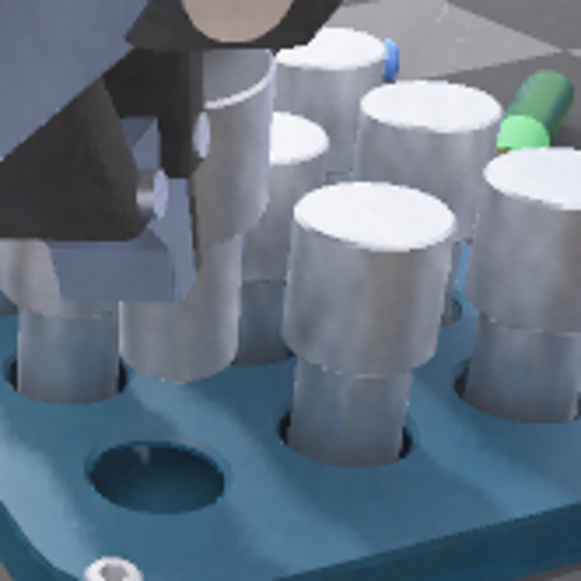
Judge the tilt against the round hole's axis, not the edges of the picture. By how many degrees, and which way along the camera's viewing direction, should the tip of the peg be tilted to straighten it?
9° toward the camera

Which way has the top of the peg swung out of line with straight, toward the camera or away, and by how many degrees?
Toward the camera, 9°

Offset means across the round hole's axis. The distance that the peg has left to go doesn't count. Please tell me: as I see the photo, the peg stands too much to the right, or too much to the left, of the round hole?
Too much to the right
